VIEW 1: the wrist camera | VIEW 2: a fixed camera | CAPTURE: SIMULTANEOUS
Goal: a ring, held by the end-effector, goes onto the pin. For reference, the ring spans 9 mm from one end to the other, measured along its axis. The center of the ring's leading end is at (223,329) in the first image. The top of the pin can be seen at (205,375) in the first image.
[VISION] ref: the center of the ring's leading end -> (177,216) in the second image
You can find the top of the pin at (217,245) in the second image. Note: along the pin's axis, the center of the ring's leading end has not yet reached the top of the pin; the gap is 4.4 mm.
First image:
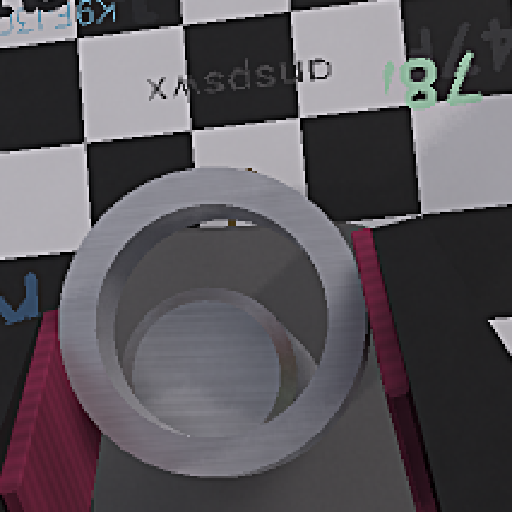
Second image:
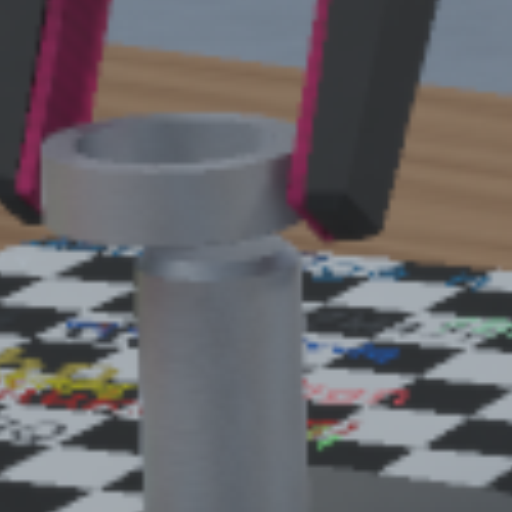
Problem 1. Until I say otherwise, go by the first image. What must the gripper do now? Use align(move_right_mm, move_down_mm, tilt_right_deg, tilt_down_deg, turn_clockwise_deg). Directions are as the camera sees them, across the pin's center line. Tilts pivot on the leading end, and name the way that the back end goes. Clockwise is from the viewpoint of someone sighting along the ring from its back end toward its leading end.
align(-2.6, 4.6, 0, 0, 0)

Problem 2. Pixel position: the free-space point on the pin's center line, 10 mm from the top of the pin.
(190,368)

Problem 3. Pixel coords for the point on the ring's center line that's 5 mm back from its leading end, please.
(216,324)

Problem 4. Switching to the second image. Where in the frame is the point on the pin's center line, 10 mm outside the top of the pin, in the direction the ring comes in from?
(214,164)

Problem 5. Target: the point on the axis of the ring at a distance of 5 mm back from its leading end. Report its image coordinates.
(175,175)

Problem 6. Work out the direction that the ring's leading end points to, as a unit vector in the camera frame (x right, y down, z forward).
[0.02, 0.99, 0.15]

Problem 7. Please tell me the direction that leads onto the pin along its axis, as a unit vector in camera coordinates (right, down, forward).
[0.02, 0.99, 0.15]

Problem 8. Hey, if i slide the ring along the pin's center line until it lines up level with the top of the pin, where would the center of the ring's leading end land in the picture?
(178,252)

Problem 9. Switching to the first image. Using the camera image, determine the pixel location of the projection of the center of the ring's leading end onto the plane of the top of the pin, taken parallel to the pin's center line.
(228,333)
